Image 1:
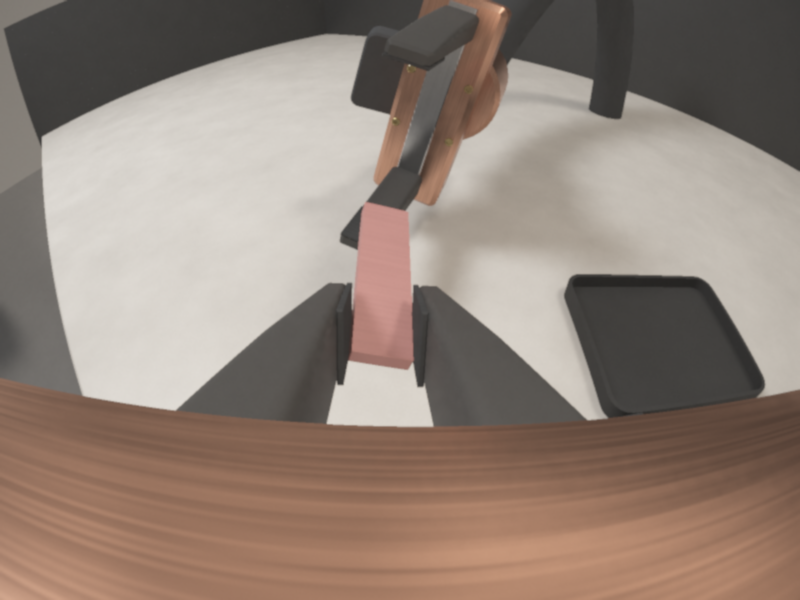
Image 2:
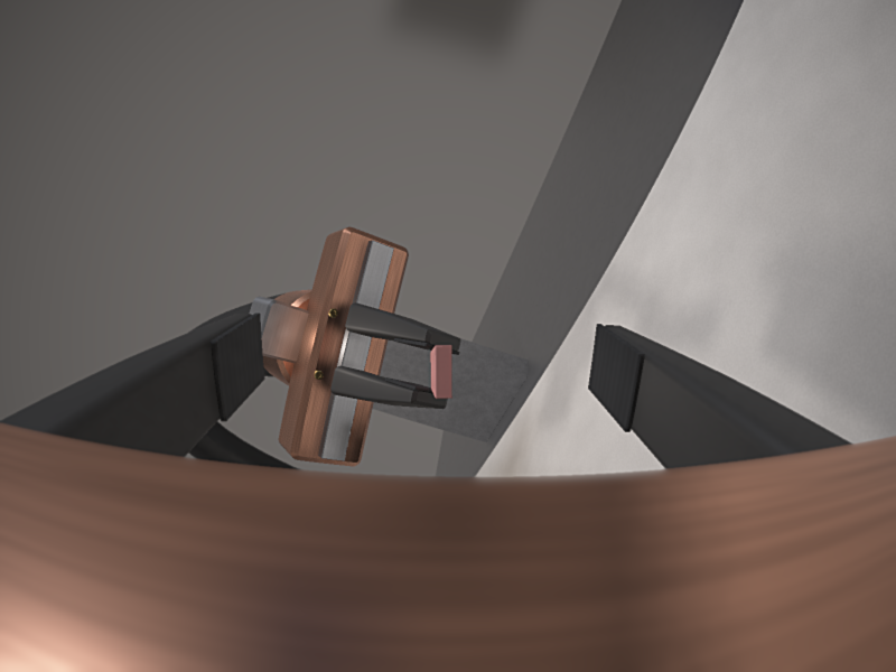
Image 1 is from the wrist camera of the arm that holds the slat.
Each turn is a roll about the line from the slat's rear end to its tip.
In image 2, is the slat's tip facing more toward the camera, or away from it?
toward
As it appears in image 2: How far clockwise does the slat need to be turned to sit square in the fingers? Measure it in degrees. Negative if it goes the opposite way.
13
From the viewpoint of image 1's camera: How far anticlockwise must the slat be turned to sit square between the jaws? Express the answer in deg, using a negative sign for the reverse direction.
13
